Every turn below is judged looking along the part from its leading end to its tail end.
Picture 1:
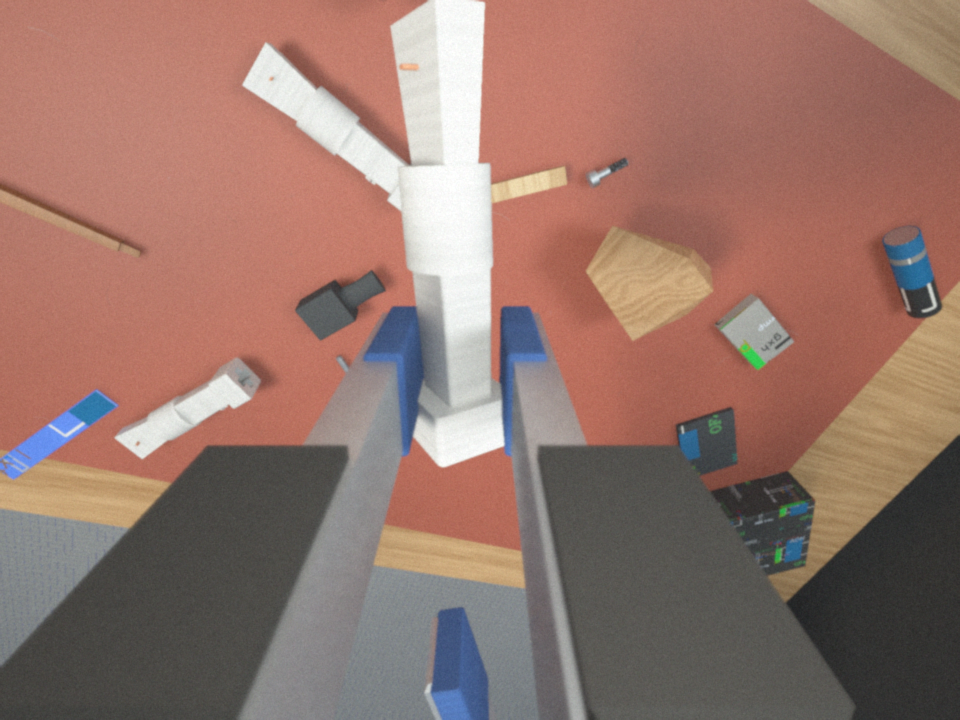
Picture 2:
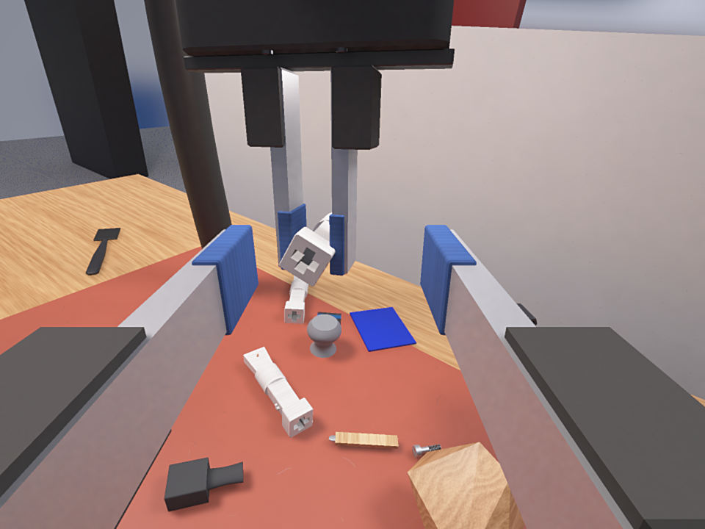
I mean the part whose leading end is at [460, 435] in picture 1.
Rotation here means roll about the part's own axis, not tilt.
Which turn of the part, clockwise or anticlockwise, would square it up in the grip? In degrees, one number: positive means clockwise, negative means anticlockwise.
-30
